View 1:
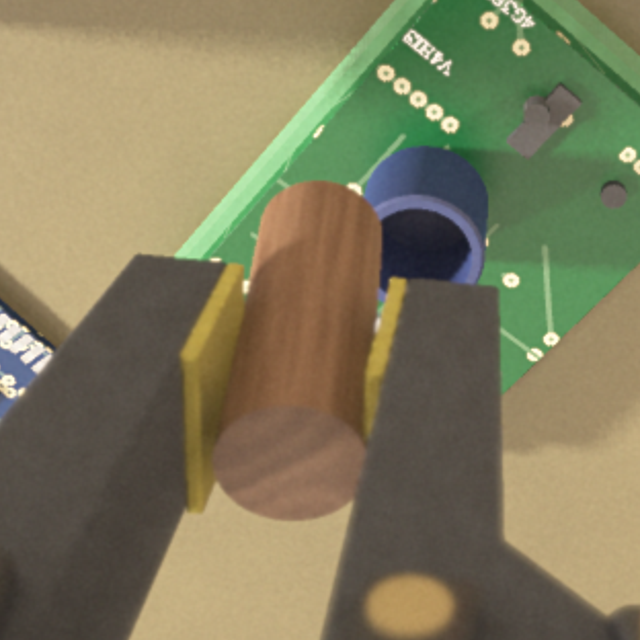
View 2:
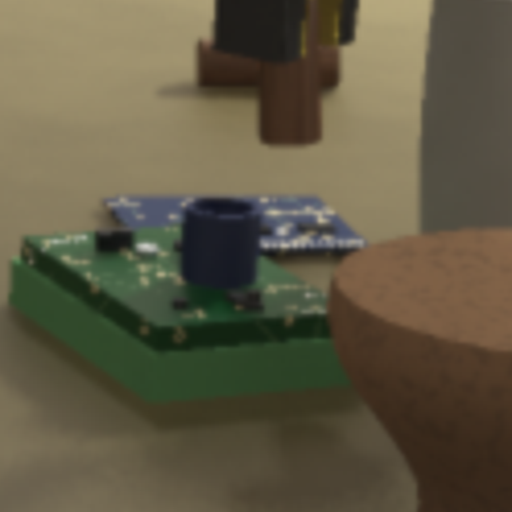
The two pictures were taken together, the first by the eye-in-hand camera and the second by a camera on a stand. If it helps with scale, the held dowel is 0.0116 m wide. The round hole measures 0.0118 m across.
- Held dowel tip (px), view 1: (321, 232)
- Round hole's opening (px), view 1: (418, 256)
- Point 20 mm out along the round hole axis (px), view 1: (402, 353)
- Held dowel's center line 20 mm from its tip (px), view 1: (305, 354)
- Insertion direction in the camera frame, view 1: [-0.06, -0.49, 0.87]
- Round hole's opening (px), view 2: (223, 206)
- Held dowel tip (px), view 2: (290, 138)
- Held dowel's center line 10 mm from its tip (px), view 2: (289, 86)
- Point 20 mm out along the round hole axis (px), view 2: (230, 101)
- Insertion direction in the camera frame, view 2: [-0.05, 0.95, 0.30]
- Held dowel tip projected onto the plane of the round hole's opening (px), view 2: (285, 204)
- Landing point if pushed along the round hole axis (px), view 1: (338, 178)
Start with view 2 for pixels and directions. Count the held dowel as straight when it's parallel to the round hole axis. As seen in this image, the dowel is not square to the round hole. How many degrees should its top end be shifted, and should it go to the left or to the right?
5.4 degrees, to the right
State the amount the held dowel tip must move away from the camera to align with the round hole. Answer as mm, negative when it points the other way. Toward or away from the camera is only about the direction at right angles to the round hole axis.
-4.2
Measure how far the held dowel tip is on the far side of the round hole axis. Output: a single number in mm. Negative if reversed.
4.2
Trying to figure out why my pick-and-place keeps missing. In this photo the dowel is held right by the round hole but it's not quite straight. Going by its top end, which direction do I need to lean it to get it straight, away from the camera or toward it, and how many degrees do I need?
Away from the camera, 1.8°
